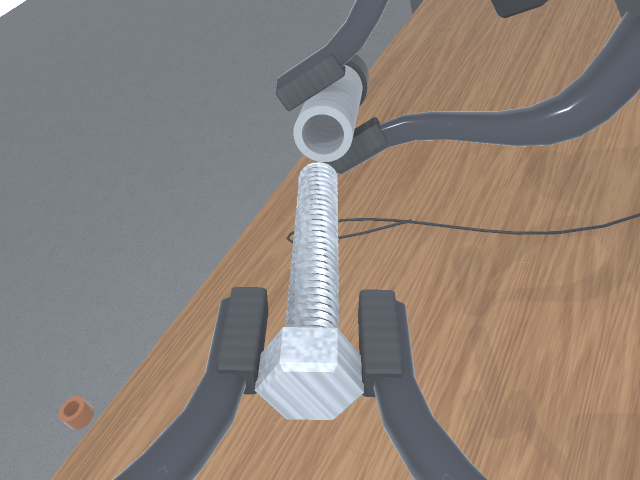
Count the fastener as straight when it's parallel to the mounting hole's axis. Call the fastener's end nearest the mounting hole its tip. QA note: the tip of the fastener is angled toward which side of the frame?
Left
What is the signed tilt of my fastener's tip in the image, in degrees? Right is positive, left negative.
-8°
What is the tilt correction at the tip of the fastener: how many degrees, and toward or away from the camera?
6° away from the camera
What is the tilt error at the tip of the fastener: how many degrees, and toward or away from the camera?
6° toward the camera
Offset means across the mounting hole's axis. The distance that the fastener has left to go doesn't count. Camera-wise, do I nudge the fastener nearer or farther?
nearer
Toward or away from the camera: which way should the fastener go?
Toward the camera
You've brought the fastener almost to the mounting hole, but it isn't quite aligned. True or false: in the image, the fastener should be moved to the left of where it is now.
True
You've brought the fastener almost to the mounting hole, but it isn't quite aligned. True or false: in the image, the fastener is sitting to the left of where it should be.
False
